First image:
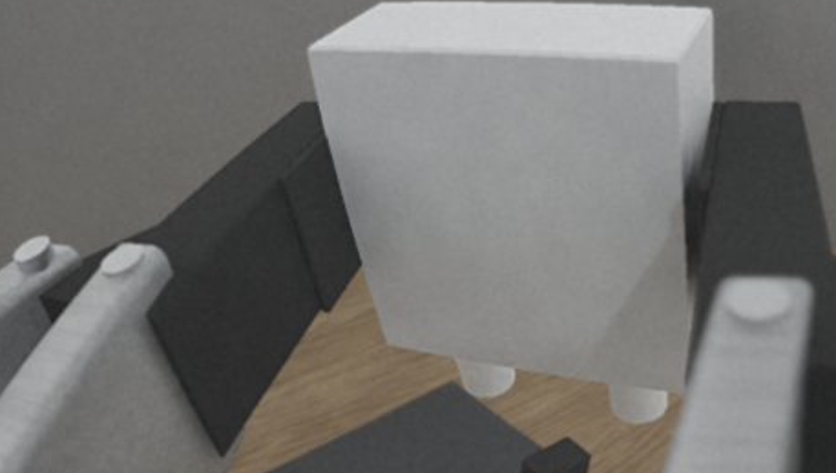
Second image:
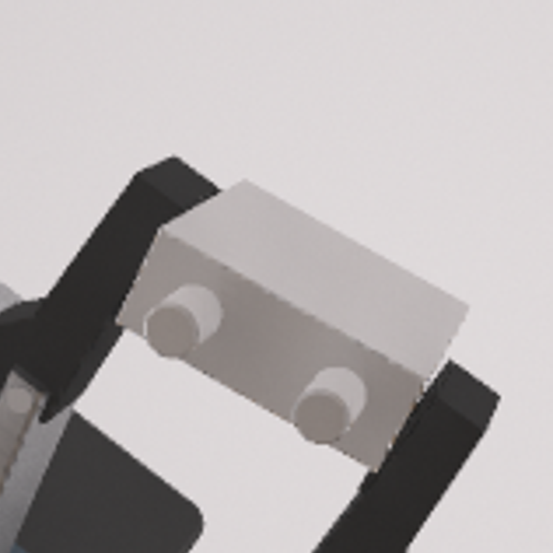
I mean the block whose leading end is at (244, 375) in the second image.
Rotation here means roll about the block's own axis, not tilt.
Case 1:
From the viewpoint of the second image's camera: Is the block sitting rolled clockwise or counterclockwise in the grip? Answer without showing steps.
Counterclockwise
